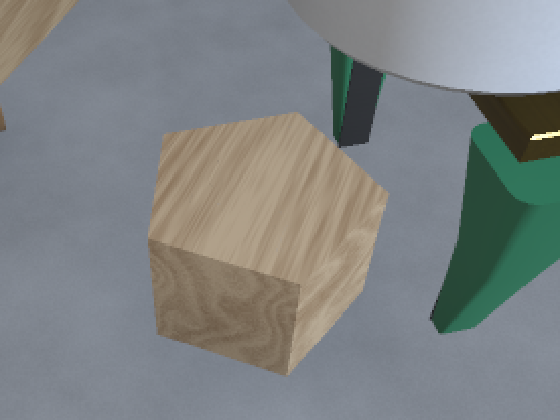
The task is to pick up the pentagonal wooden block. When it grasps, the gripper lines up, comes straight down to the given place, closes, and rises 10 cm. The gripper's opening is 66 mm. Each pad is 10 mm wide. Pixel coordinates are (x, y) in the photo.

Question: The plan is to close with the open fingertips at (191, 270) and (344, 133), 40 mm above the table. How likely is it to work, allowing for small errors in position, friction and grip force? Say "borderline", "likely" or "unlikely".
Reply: borderline
